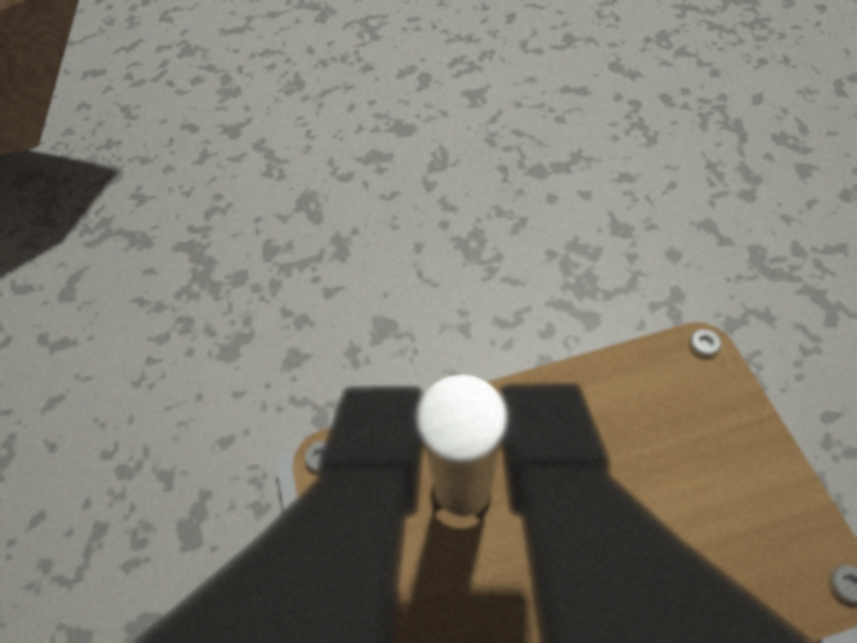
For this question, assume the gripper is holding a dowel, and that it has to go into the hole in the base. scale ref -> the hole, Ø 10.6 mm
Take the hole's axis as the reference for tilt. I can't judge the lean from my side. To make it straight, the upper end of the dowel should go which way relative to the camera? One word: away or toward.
away
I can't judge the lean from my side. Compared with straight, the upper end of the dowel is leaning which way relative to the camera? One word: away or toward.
toward
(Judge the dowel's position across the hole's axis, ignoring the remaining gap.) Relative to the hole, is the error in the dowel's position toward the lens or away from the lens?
Toward the lens
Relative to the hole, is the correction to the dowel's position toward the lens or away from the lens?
Away from the lens
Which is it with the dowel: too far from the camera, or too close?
Too close to the camera, 0.8 mm.
